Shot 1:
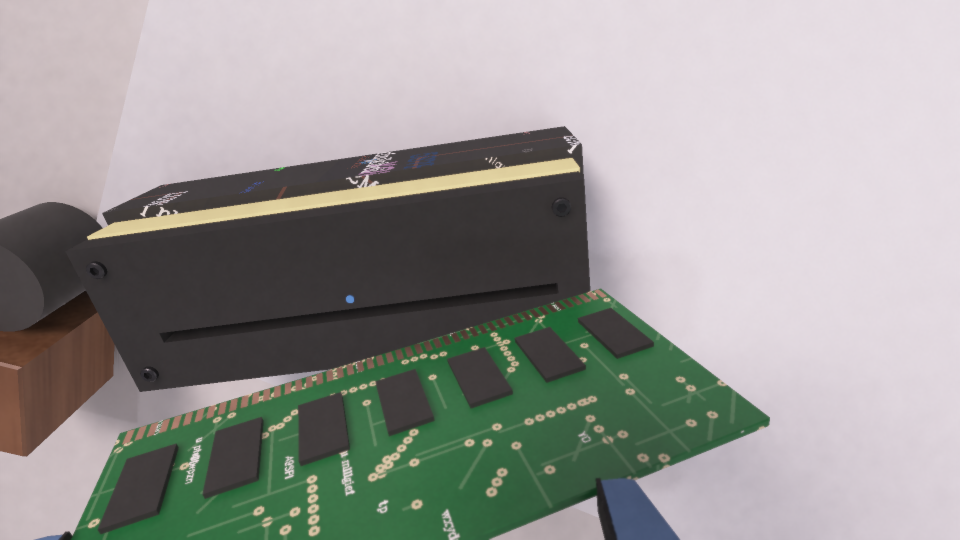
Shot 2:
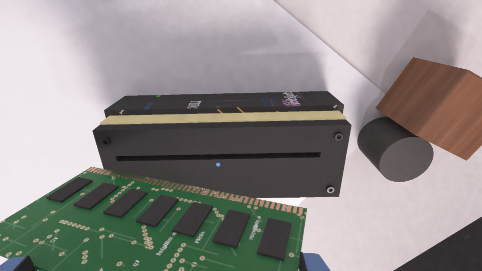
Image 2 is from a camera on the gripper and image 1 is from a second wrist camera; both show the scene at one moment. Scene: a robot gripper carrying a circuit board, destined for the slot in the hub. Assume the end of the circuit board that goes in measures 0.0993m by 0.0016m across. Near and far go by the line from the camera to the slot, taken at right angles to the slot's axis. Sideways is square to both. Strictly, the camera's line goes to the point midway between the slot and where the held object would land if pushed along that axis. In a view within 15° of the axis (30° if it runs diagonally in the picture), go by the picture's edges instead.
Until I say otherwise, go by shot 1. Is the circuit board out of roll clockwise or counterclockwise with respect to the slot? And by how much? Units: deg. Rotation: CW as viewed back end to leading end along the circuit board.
0°

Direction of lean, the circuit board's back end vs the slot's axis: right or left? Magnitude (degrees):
Right, 16°

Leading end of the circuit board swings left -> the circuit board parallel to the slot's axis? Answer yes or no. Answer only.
No

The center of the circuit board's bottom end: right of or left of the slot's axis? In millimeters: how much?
Right, 10.0 mm

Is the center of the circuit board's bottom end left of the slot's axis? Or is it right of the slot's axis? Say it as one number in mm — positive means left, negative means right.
-10.0

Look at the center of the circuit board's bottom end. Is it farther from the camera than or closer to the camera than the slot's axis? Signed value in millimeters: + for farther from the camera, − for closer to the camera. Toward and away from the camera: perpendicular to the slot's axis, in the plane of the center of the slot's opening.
-7.0

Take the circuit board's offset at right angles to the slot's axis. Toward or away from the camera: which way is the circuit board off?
Toward the camera

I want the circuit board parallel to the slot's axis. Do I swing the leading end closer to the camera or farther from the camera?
Closer
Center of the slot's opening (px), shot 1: (354, 313)
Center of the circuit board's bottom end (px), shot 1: (387, 355)
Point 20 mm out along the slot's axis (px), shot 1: (333, 361)
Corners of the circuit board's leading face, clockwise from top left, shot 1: (135, 427), (590, 291), (590, 297), (139, 434)
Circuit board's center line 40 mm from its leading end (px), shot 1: (433, 507)
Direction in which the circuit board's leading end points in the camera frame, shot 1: [-0.31, -0.37, 0.87]
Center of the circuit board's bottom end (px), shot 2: (184, 185)
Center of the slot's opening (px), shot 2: (217, 156)
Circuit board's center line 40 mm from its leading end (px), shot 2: (111, 266)
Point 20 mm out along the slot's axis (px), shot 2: (213, 180)
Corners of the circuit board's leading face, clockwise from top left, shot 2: (96, 167), (299, 206), (299, 210), (97, 170)
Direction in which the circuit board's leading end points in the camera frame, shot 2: [0.32, -0.40, 0.86]
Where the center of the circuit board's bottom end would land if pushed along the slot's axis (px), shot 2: (193, 159)
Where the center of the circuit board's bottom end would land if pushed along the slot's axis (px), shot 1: (401, 304)

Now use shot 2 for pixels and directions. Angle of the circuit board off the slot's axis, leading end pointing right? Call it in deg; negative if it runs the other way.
+18
